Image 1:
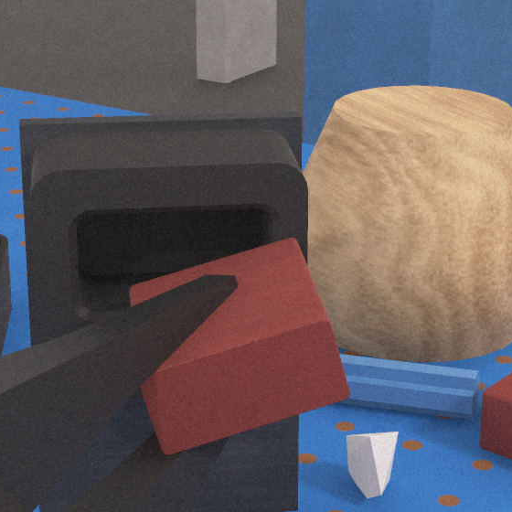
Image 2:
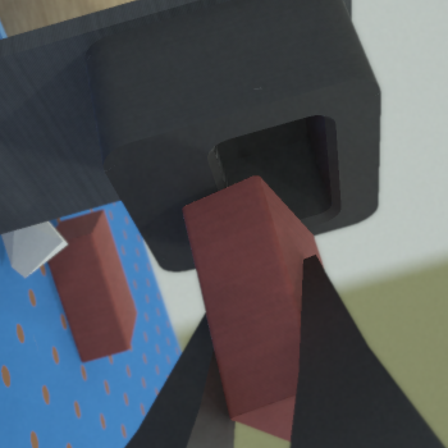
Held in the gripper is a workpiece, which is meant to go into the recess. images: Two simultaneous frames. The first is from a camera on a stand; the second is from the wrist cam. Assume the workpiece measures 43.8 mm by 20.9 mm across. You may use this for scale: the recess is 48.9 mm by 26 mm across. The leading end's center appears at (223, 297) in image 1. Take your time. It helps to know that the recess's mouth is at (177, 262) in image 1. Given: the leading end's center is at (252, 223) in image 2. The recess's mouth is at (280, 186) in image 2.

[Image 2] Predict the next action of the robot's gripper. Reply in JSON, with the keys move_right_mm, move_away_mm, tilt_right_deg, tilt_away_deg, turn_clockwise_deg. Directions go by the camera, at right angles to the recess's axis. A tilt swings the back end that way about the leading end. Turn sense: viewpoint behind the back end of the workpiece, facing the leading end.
{"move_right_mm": 9.4, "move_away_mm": -11.1, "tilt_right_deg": 0, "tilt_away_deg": 0, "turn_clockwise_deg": 15}

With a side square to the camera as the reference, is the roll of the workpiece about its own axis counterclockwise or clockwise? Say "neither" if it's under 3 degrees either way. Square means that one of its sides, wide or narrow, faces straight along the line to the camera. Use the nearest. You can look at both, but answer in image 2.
Counterclockwise
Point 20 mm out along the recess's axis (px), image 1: (183, 293)
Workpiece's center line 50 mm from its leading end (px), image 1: (245, 384)
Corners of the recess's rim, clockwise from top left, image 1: (76, 218), (274, 210), (273, 305), (80, 315)
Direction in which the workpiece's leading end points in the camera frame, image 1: [-0.20, -0.32, 0.93]
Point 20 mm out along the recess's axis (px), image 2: (302, 257)
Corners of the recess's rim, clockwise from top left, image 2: (213, 148), (326, 116), (334, 216), (243, 242)
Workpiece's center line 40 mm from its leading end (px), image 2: (293, 370)
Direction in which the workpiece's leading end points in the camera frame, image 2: [-0.22, -0.83, 0.51]
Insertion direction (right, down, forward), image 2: [-0.22, -0.83, 0.51]
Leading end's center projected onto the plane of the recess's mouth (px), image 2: (250, 216)
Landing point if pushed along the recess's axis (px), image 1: (222, 294)
